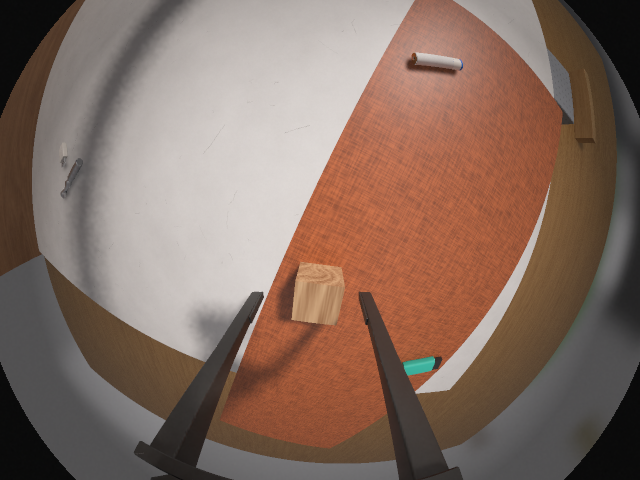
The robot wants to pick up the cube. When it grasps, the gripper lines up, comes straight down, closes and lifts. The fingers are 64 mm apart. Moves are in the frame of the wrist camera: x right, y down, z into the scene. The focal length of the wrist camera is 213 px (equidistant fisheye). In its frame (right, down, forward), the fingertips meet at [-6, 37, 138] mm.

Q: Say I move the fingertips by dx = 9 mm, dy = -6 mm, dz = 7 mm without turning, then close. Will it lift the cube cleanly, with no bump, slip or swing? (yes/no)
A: yes
